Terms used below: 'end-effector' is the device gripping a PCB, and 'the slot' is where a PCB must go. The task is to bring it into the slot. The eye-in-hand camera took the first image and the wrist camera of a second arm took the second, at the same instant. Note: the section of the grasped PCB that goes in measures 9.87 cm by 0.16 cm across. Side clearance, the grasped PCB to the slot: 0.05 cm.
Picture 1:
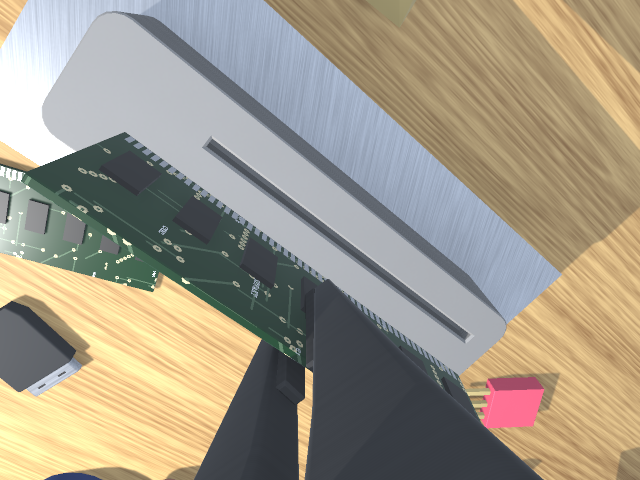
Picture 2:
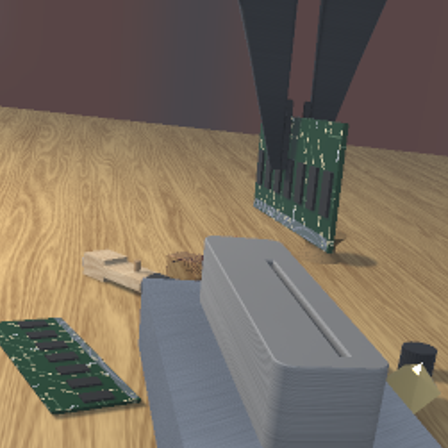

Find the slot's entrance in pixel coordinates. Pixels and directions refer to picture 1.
[355, 253]
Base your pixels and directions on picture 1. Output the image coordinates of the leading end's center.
[308, 269]
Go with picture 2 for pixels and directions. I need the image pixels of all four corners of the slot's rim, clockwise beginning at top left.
[267, 261], [274, 261], [347, 353], [339, 353]
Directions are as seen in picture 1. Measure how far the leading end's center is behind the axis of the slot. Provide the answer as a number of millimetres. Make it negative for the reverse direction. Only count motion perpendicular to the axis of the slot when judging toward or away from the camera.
-10.2
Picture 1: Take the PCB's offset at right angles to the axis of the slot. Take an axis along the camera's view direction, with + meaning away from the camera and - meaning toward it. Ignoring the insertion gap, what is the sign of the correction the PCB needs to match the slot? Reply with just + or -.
+
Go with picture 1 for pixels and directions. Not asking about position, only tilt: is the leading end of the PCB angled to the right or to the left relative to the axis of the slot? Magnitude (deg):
3° right
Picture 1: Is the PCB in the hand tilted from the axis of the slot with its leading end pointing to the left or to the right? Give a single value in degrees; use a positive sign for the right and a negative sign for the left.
3
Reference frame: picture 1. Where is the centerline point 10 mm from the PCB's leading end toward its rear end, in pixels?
[309, 289]
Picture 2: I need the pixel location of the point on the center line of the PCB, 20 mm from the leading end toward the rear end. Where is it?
[292, 167]
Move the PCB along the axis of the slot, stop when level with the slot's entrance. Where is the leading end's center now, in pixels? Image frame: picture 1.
[303, 233]
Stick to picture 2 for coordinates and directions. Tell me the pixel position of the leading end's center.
[286, 226]
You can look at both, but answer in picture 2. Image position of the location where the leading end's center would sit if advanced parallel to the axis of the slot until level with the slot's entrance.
[278, 285]
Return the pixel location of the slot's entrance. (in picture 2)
[301, 300]
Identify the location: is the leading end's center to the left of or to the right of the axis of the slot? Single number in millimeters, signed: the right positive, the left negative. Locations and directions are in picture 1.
-12.6
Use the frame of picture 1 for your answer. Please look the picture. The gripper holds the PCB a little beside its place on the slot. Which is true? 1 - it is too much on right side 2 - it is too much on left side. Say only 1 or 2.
2
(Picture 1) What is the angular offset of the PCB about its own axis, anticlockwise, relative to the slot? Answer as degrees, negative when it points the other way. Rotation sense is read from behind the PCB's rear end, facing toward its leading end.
1
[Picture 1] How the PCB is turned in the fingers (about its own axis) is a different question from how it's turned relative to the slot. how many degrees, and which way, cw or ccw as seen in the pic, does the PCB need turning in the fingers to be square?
10° cw
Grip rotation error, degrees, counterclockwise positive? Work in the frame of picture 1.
+10°
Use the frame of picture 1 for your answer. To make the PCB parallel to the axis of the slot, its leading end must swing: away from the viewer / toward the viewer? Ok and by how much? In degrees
3° toward
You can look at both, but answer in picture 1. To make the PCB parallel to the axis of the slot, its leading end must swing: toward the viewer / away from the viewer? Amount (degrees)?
3° toward
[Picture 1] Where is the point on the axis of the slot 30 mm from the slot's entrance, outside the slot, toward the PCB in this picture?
[376, 310]
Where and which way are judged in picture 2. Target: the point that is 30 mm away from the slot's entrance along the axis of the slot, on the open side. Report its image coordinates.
[313, 213]
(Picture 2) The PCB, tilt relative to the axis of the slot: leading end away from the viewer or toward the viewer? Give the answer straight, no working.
Toward
